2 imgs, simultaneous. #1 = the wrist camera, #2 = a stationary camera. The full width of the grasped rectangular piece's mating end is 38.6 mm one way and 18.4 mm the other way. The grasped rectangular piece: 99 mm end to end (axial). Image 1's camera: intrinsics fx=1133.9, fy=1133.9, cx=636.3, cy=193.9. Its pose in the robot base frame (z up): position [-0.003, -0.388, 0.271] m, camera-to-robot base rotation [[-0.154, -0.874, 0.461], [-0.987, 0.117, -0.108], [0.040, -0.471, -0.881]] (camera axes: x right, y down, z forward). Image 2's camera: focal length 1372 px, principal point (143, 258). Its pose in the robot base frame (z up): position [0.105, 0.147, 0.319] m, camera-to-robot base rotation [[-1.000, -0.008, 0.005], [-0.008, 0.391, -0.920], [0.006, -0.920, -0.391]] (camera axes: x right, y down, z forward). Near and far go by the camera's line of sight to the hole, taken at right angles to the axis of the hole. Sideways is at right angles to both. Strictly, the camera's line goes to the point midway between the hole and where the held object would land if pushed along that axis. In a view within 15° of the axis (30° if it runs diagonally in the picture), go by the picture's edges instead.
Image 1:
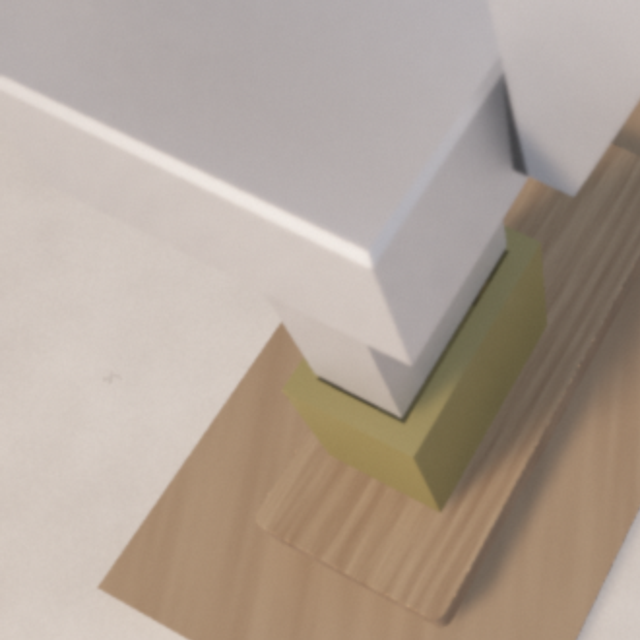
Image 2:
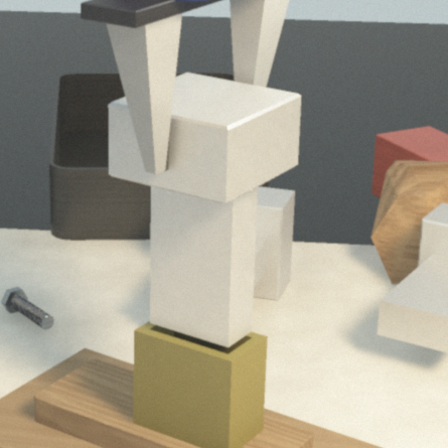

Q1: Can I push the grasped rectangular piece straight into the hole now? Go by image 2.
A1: Yes. It's lined up and straight, so slide it straight in.
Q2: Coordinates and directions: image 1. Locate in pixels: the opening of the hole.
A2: (416, 313)
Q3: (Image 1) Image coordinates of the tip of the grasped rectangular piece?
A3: (414, 307)
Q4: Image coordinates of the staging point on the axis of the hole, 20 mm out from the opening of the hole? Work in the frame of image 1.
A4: (401, 270)
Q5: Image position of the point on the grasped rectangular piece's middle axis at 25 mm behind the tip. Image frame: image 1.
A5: (394, 251)
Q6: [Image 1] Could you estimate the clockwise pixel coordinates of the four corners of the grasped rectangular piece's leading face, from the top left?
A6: (425, 207), (506, 245), (401, 417), (315, 373)
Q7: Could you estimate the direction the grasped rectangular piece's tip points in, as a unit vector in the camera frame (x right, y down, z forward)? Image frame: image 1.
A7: [-0.04, 0.47, 0.88]
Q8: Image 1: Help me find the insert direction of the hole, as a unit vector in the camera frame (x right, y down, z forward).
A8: [-0.04, 0.47, 0.88]
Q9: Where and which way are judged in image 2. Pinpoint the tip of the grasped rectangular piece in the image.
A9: (200, 327)
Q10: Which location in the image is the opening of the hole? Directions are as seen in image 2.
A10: (200, 333)
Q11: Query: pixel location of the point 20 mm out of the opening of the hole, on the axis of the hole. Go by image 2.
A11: (201, 289)
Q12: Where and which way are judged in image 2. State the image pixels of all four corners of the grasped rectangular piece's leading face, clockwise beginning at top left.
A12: (150, 322), (174, 307), (251, 331), (228, 347)
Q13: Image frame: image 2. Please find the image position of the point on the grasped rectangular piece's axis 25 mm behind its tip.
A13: (201, 272)
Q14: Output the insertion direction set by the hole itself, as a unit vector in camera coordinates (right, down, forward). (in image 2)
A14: [-0.01, 0.92, 0.39]
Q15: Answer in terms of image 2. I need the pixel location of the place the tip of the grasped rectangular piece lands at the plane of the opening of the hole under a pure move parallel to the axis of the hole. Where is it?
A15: (200, 333)
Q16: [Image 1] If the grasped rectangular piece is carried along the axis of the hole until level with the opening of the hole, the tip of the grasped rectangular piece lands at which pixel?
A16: (416, 313)
